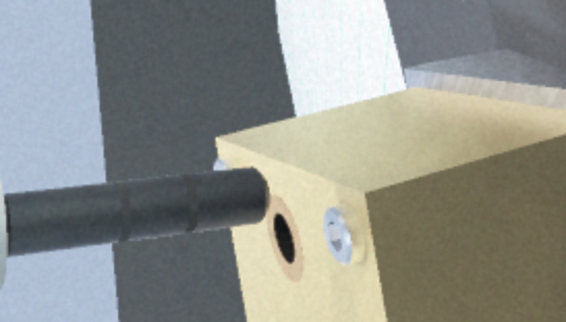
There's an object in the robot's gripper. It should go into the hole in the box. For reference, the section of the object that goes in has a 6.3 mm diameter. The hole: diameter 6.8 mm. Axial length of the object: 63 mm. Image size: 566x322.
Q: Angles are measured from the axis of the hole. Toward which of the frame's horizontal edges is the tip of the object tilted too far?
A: Toward the bottom edge
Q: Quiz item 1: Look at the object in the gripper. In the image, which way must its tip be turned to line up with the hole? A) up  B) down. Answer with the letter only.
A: A
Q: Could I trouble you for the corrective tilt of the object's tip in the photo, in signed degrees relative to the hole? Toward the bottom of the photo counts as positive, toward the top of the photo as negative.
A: -8°
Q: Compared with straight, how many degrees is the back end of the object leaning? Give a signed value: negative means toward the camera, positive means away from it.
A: -4°
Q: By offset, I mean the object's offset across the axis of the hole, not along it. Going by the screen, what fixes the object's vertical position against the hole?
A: Bring it lower
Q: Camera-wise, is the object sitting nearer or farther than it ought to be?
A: nearer
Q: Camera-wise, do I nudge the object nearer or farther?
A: farther
